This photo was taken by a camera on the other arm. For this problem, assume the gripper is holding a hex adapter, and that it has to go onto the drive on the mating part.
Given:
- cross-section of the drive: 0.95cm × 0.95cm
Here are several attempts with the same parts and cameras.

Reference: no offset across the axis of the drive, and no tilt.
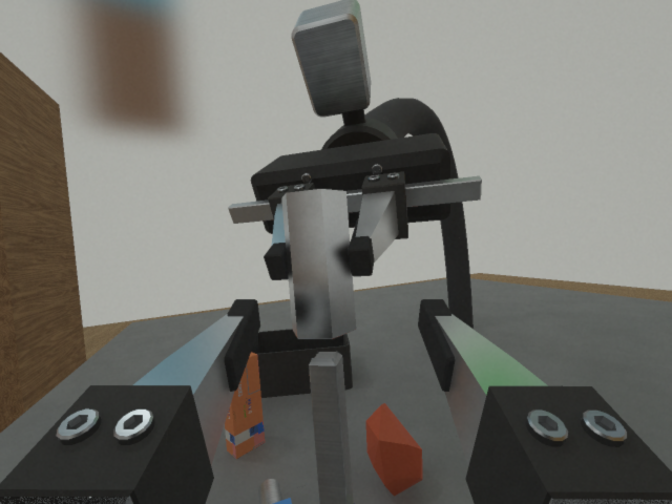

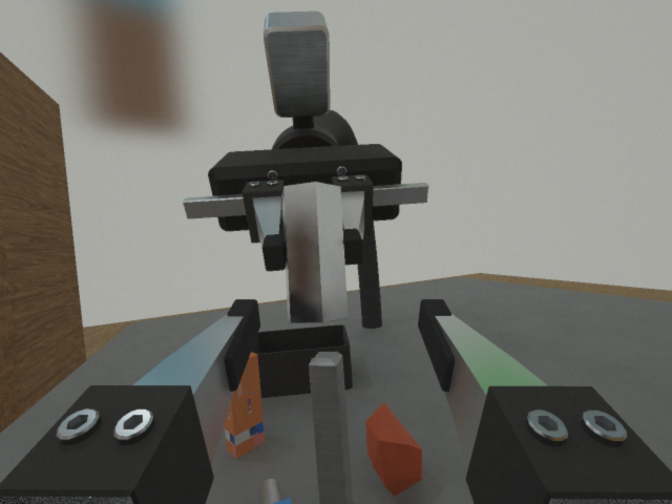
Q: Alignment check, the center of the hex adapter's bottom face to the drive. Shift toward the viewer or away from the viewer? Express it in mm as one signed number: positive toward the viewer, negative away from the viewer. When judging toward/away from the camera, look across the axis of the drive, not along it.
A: 4

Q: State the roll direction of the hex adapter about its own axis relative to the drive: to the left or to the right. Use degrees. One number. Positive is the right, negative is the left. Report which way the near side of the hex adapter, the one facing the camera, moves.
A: -3

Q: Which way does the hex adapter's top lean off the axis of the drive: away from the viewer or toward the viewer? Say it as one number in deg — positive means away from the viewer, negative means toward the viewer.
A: 5
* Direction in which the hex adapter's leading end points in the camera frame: [0.06, 1.00, -0.06]

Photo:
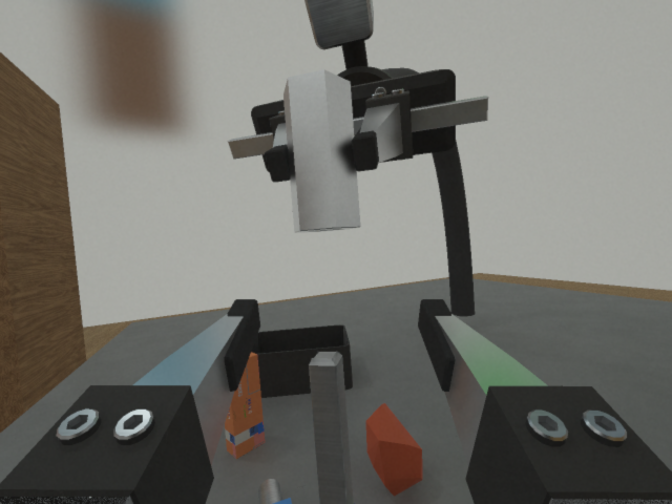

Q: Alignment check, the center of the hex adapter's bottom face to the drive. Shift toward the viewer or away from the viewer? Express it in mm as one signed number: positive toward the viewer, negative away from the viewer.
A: -2

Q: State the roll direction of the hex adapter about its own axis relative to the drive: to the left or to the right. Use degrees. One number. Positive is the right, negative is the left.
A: 0

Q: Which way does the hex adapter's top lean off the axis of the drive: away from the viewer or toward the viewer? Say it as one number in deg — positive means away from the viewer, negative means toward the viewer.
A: 0
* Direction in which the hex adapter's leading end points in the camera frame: [0.08, 1.00, 0.04]
